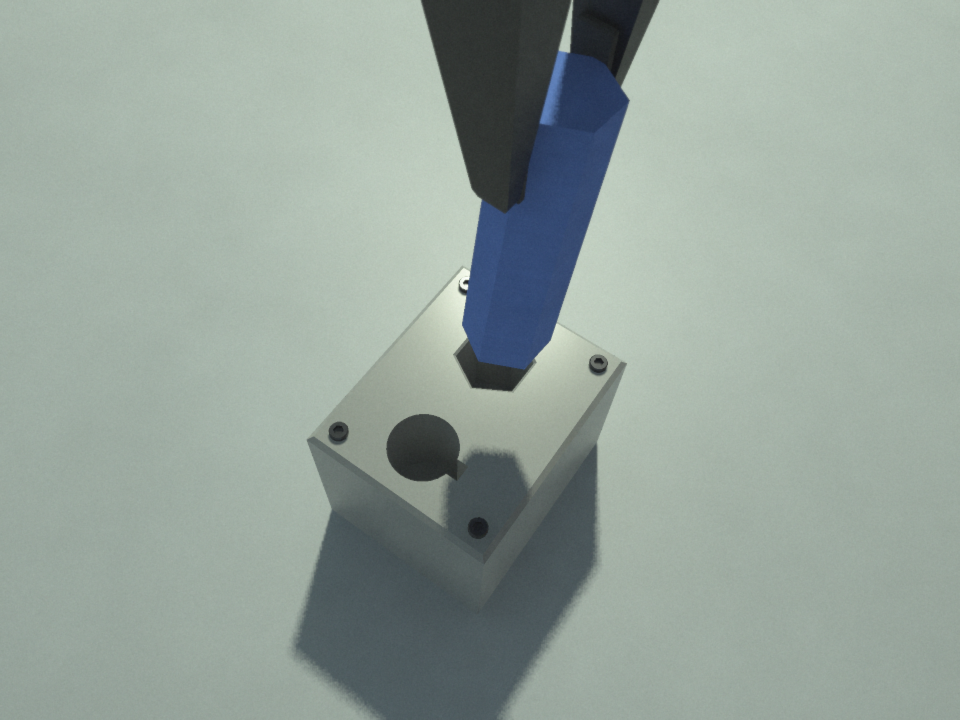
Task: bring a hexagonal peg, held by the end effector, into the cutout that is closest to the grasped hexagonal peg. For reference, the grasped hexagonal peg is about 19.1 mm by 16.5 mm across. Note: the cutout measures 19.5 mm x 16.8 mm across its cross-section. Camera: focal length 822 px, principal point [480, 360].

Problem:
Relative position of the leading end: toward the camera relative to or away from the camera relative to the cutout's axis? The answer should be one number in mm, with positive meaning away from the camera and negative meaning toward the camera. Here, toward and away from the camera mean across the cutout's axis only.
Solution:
-9.8
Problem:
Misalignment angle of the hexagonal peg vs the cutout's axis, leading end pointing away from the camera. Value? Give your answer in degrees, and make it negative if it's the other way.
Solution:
-3
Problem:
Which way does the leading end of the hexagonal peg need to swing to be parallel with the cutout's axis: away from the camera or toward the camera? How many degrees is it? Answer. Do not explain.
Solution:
3° away
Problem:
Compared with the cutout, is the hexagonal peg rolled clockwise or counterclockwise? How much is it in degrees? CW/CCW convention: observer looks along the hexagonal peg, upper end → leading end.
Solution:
3° clockwise
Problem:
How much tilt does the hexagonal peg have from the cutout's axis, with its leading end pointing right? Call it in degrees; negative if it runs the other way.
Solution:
-4
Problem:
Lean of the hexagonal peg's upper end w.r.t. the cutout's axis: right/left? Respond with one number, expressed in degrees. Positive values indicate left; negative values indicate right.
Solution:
-4
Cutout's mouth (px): [494, 358]
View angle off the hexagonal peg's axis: 35°
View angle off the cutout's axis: 30°
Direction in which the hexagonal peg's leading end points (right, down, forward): [-0.11, 0.53, 0.84]
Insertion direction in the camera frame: [-0.03, 0.50, 0.87]
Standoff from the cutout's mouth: 28.4 mm
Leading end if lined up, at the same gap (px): [501, 293]
